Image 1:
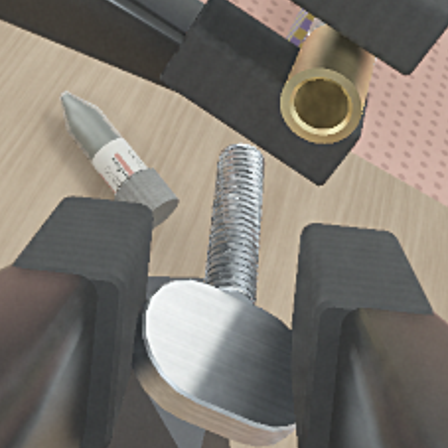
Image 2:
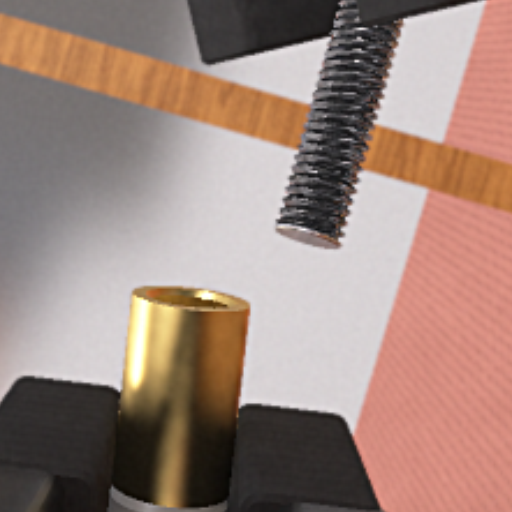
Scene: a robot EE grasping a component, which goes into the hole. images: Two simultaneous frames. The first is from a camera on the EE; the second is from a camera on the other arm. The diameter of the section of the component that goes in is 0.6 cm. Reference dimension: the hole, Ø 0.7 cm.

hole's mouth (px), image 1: (320, 106)
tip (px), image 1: (241, 159)
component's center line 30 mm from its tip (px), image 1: (223, 363)
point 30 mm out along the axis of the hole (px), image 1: (279, 223)
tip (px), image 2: (306, 239)
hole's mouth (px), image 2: (191, 298)
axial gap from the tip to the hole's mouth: 7.0 mm
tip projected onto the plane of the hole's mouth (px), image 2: (297, 321)
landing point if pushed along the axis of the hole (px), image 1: (252, 135)
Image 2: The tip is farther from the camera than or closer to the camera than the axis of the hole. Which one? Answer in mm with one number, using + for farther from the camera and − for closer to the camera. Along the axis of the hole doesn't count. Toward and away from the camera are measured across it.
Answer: -4.4
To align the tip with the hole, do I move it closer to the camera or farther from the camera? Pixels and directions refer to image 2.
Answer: farther
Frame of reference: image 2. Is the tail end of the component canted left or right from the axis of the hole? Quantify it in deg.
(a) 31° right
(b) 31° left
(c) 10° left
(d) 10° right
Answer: d
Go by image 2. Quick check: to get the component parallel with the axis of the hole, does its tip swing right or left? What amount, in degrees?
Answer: right, 10°
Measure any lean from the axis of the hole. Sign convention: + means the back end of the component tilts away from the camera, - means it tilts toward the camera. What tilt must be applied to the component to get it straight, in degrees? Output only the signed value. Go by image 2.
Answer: -16
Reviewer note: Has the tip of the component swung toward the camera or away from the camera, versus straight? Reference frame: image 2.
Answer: The tip has swung 16° toward the camera.
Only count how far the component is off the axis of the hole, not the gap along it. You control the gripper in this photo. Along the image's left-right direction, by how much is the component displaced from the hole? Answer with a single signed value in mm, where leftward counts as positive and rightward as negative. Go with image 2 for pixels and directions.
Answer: -9.2 mm
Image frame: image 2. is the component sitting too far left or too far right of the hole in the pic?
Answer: too far right
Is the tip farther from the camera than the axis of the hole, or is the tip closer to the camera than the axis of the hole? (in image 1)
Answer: farther
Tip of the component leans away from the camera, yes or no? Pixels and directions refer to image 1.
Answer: No
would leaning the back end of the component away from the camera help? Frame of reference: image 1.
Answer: no
